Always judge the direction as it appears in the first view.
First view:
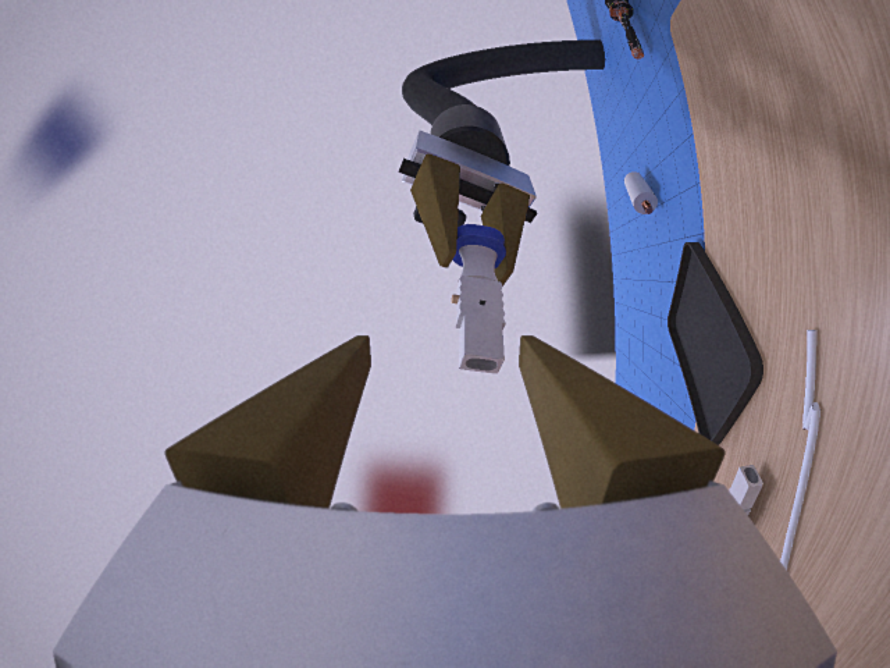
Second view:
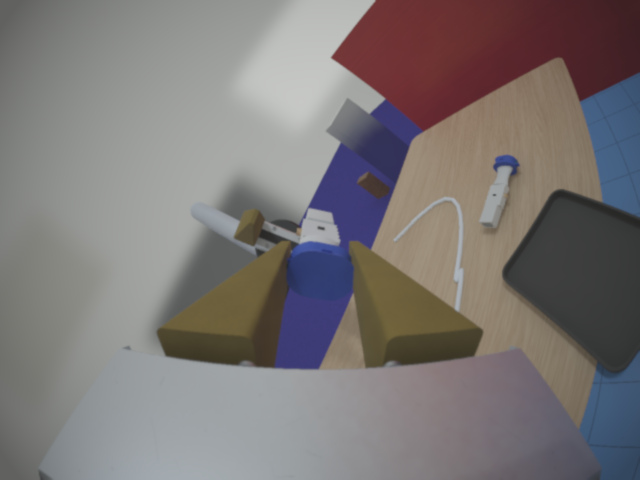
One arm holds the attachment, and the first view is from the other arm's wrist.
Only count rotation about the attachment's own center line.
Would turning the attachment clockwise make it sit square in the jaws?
Yes
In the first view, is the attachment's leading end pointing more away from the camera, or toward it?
Toward
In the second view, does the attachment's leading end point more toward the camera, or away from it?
Away
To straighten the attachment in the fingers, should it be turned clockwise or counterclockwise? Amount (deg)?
13° clockwise
